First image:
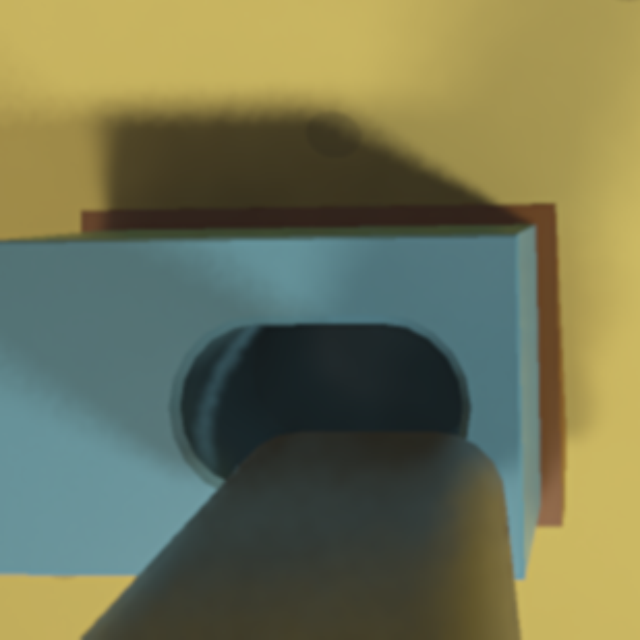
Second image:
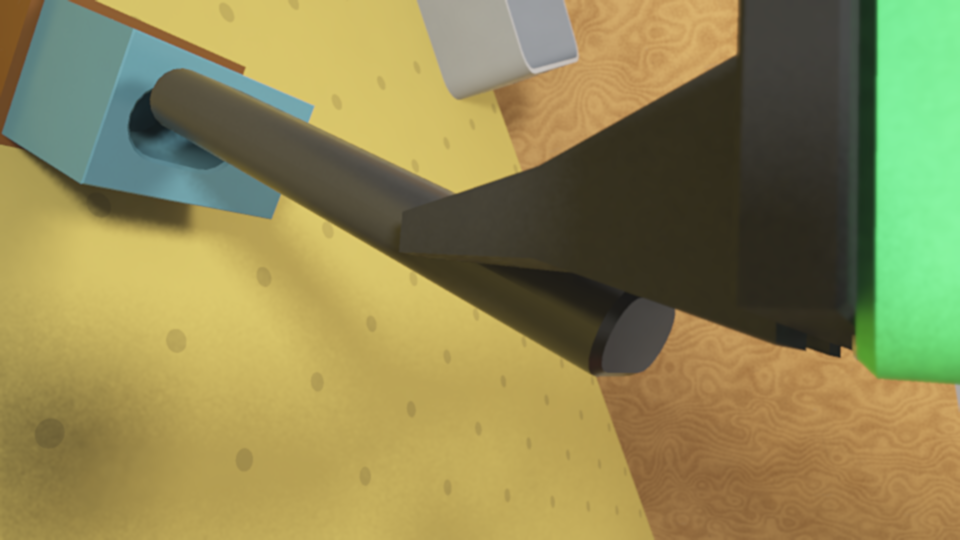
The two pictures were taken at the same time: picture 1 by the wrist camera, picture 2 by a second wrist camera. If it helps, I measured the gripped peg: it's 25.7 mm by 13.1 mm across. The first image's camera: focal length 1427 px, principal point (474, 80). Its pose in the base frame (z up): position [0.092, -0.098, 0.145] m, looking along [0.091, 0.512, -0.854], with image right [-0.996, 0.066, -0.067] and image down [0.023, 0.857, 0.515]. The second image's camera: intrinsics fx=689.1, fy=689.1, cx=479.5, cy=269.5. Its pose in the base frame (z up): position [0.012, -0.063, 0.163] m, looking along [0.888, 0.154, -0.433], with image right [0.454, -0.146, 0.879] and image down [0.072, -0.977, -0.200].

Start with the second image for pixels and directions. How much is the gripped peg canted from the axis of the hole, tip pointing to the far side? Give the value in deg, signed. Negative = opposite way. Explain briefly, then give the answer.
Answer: Tip at (203, 107)
50 mm back along its center line: (354, 186)
If it were straight, that would be at (372, 187)
The difference has a component of 15.5 px to the near side
At about 3.43 px/mm, that's 15.5 / 3.43 = 4.5 mm
Its rear end leans asin(4.5 / 50) = 5° that way, so its tip points to the far side
Answer: +5
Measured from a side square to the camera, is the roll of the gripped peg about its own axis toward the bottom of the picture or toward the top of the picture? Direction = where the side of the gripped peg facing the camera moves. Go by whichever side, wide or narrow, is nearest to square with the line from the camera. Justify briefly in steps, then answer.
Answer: Across its tip, its midline runs from (195, 130) to (212, 84)
Square to the camera, that would run from (192, 129) to (215, 85)
So it's rolled about 7° toward the bottom of the picture
Answer: down
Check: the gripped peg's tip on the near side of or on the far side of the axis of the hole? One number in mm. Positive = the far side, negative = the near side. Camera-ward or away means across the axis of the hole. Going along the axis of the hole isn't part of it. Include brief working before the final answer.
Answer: The second image: tip at (203, 107), hole at (189, 131)
The first image: tip at (368, 501), hole at (318, 407)
Let g be the gap along the axis, d the offset away from the second image's camera, and s the offset downward in the second image
s ≈ -6.2 mm
In the second image it looks 0.3 mm out along the axis: 0.63 g + 0.78 d + 0.02 s = 0.3
In the first image it looks 9.8 mm across the axis (down is positive): -0.69 d - 0.73 s = 9.8
Solving: g = 10.1 mm, d = -7.6 mm
Answer: -7.6
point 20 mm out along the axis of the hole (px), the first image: (272, 442)
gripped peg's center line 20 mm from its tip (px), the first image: (350, 552)
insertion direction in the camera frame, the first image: [0.09, 0.07, 0.99]
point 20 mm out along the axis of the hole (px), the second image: (245, 159)
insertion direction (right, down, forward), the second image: [-0.80, -0.40, 0.44]
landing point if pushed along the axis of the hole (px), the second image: (175, 94)
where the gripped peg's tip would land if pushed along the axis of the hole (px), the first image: (385, 479)
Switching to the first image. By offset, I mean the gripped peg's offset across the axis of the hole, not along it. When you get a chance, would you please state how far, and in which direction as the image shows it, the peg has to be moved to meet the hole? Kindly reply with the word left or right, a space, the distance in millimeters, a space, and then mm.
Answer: left 6.9 mm
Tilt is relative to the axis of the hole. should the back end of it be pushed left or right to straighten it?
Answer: left
